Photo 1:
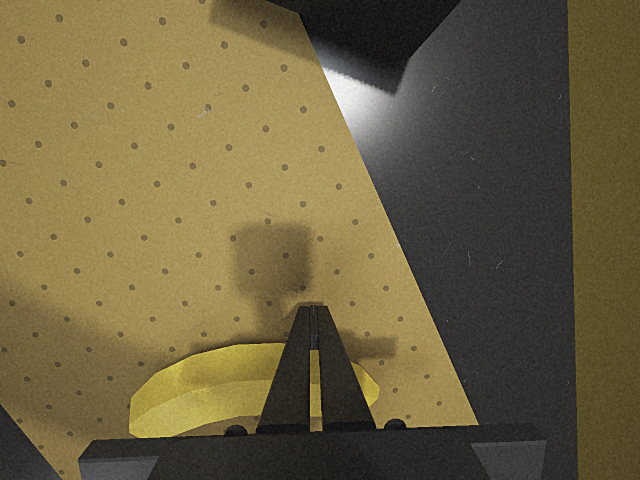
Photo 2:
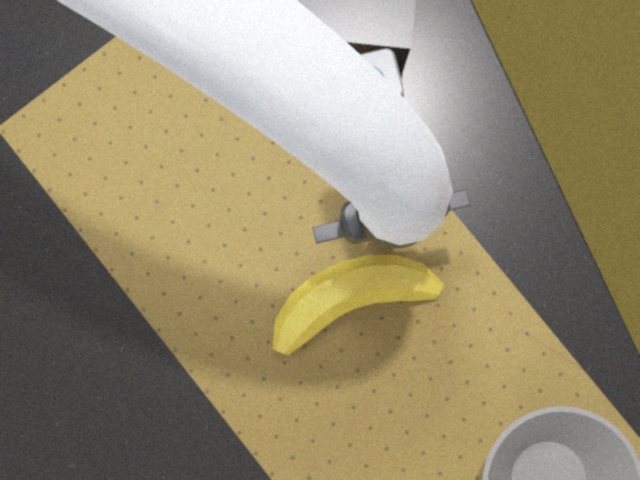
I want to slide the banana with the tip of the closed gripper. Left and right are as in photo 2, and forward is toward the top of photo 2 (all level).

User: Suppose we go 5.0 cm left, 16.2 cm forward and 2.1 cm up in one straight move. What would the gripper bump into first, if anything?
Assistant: The block
